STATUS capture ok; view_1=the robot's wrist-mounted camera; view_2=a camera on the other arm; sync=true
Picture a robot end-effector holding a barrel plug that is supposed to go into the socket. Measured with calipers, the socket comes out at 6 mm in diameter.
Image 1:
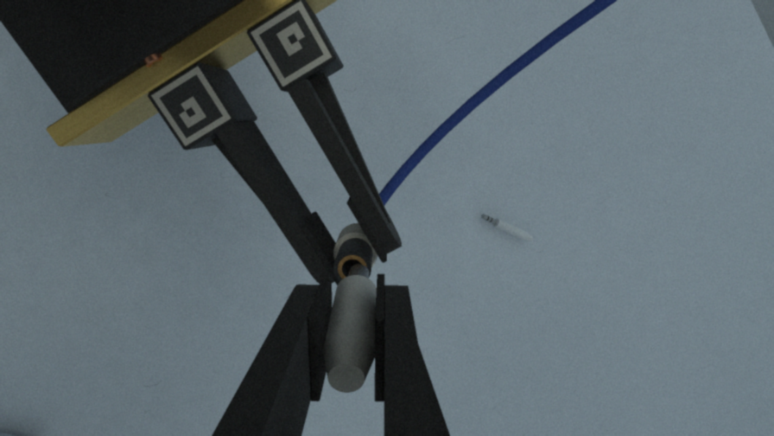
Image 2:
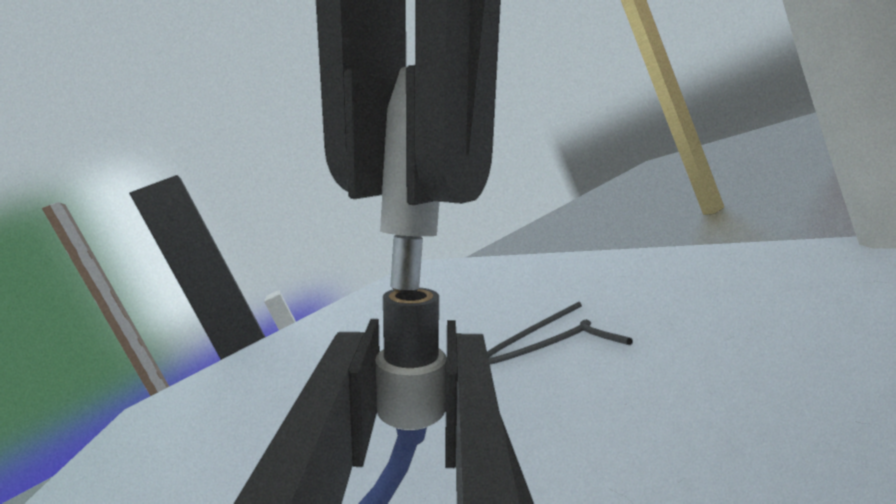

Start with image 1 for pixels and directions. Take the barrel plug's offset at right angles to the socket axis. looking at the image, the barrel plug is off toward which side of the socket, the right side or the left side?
the right side
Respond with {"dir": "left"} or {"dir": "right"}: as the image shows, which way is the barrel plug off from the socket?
{"dir": "right"}
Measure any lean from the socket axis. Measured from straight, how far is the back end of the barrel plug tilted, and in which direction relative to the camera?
7°, away from the camera
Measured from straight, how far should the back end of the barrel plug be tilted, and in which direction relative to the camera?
7°, toward the camera
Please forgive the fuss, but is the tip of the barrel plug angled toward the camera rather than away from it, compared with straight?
Yes
